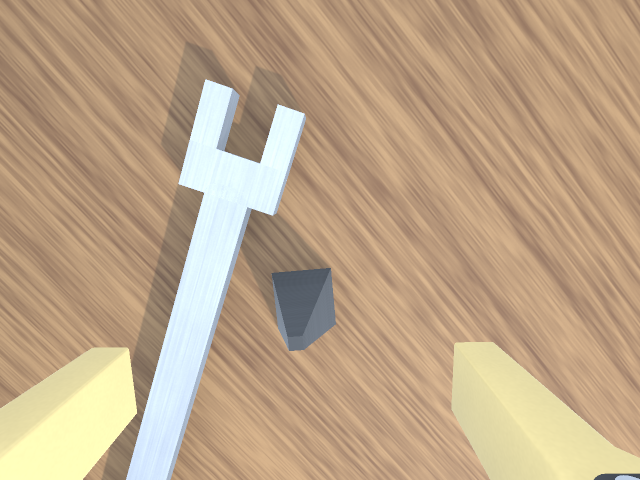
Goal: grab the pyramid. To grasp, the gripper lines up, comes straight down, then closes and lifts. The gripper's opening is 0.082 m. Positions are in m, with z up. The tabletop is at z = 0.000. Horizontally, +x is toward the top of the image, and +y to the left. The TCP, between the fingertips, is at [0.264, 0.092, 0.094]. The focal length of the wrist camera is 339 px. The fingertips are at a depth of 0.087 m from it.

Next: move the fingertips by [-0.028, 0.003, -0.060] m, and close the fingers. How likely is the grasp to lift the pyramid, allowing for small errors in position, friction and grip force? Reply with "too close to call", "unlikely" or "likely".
too close to call

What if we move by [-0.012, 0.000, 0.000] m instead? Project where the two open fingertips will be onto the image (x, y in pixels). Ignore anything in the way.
[137, 422] and [449, 419]

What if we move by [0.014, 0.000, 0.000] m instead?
[127, 329] and [456, 323]

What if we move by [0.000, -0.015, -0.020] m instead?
[215, 344] and [476, 340]

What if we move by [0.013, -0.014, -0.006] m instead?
[193, 325] and [501, 320]
